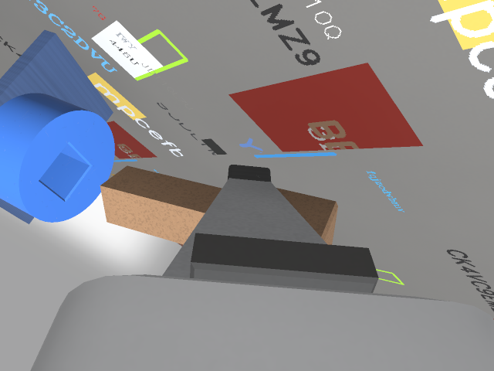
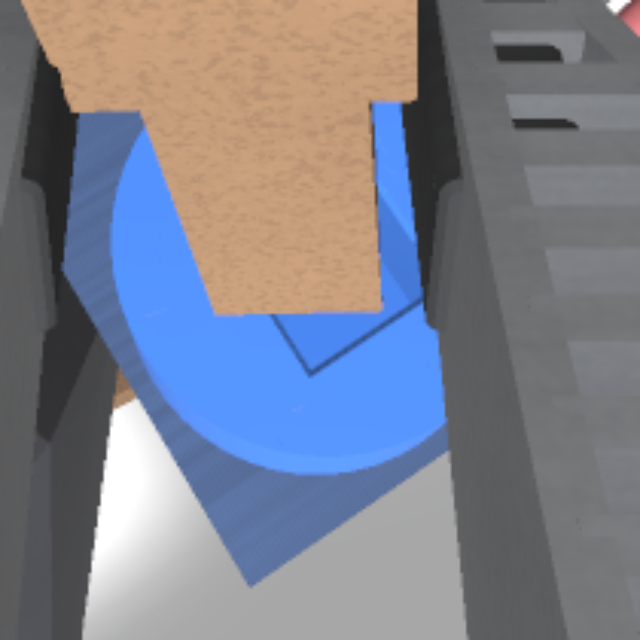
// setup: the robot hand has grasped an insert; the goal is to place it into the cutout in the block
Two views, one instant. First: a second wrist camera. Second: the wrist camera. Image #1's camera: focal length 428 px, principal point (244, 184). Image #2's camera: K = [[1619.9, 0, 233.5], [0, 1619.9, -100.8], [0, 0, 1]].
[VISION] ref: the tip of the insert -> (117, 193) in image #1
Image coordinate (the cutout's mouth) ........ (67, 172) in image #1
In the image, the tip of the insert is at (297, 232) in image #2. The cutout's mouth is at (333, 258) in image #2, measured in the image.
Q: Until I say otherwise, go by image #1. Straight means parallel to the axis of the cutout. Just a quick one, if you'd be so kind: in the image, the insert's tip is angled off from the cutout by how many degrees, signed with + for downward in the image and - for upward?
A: +9°
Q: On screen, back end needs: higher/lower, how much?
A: Lower, 9°
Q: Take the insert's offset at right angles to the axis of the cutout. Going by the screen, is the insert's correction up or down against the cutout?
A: The correction is down on the screen.
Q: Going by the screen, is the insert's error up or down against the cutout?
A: The error is up on the screen.
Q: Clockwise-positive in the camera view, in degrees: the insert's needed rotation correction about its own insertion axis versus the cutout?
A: -32°
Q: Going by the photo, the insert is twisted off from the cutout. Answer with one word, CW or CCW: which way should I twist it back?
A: CCW
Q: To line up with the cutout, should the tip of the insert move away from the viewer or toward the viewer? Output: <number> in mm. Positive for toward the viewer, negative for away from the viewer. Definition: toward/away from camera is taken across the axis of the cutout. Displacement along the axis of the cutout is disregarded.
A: -6
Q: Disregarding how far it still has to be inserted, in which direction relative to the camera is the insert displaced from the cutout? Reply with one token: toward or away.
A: toward
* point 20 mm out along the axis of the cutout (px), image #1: (103, 190)
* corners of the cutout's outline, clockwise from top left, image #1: (68, 143), (90, 166), (65, 200), (40, 180)
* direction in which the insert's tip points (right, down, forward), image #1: [-0.92, -0.21, 0.32]
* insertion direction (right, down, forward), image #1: [-0.86, -0.35, 0.36]
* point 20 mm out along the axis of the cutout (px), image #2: (343, 219)
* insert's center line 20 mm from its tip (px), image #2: (282, 154)
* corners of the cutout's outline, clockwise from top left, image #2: (225, 234), (353, 152), (441, 282), (311, 369)
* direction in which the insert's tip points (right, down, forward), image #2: [0.10, 0.51, 0.86]
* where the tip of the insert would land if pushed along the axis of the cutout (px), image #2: (287, 290)
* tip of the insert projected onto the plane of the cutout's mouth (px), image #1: (58, 165)
